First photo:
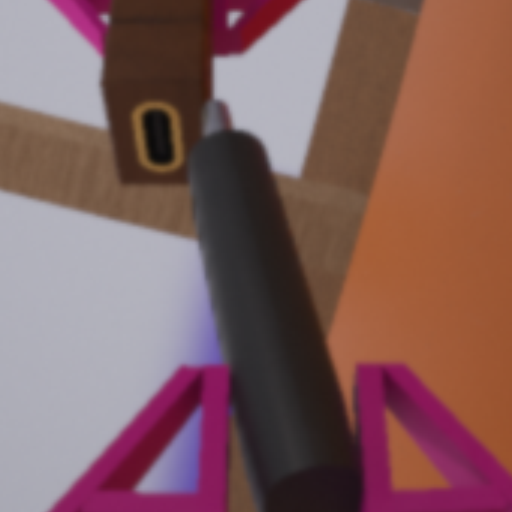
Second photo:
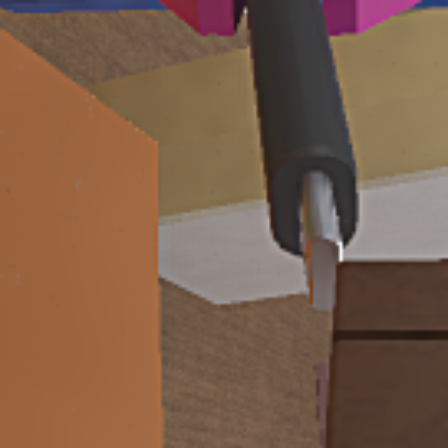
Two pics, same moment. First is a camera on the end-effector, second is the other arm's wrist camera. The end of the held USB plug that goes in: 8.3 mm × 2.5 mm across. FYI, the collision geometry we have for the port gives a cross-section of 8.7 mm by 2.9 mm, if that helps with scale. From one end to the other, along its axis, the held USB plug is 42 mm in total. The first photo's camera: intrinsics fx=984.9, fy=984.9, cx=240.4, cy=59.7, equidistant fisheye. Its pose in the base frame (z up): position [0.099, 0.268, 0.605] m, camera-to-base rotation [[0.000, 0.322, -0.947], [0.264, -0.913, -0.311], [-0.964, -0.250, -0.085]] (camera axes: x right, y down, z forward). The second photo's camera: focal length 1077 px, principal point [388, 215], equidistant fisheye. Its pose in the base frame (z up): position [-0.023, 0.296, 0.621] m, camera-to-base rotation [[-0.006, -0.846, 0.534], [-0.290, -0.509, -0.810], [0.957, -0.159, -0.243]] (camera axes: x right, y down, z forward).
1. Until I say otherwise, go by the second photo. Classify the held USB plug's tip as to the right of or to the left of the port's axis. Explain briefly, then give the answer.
Tip at [325, 276], port at [408, 345]
Gap along the axis ≈ 3.2 mm
Pushed straight in, it lands at [323, 303]
Its miss has a component of 86.4 px to the left
Scale that way ≈ 14.2 px/mm
Offset = 86.4 / 14.2 = 6.1 mm
=> Left
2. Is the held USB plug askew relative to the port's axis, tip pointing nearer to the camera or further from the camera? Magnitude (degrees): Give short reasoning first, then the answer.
Tip at [325, 276]
30 mm back along its center line: [286, 36]
If it were straight, that would be at [341, 93]
The difference has a component of 61.2 px nearer to the camera
At about 9.59 px/mm, that's 61.2 / 9.59 = 6.4 mm
Its rear end leans asin(6.4 / 30) = 12° that way, so its tip points further from the camera
=> 12° further
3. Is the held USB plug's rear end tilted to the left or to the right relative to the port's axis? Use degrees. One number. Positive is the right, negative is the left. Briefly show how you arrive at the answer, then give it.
Tip at [325, 276]
30 mm back along its center line: [286, 36]
If it were straight, that would be at [341, 93]
The difference has a component of 53.8 px to the left
At about 10.63 px/mm, that's 53.8 / 10.63 = 5.1 mm
Its rear end leans asin(5.1 / 30) = 10° that way, so its tip points to the right
=> -10
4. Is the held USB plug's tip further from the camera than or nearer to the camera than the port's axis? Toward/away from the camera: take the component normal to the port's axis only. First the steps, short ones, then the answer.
The second photo: tip at [325, 276], port at [408, 345]
The first photo: tip at [216, 135], port at [158, 137]
Let g be the gap along the axis, d the offset away from the second photo's camera, and s the offset to the right in the second photo
s ≈ -6.1 mm
In the second photo it looks 5.1 mm out along the axis: 0.64 g - 0.77 d - 0.05 s = 5.1
In the first photo it looks -0.6 mm out along the axis: 0.75 g + 0.65 d + 0.11 s = -0.6
Solving: g = 3.2 mm, d = -3.6 mm
=> Nearer
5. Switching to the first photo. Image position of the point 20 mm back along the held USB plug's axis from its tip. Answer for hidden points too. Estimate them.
[254, 282]
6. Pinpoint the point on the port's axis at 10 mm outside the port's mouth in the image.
[153, 219]
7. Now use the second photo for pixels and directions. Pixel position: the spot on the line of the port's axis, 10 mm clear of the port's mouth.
[406, 265]
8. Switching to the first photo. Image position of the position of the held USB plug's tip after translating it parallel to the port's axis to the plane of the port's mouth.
[217, 109]
